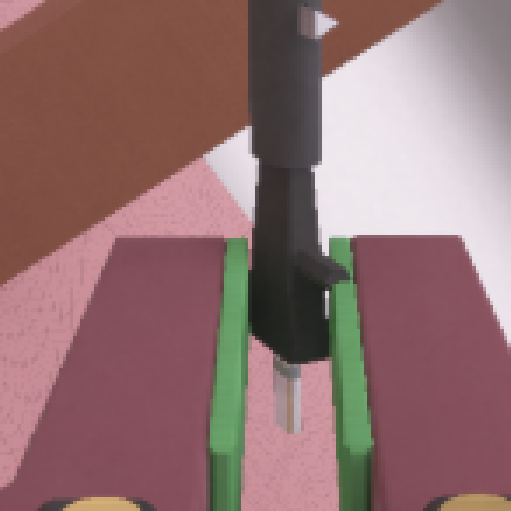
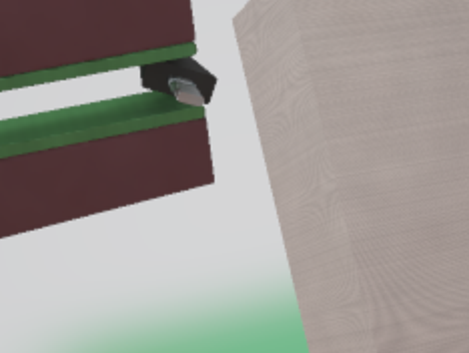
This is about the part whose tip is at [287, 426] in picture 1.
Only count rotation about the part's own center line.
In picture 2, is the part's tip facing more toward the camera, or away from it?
toward
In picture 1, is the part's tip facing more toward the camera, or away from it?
away
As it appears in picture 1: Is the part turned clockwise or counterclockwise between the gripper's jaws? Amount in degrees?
counterclockwise, 26°
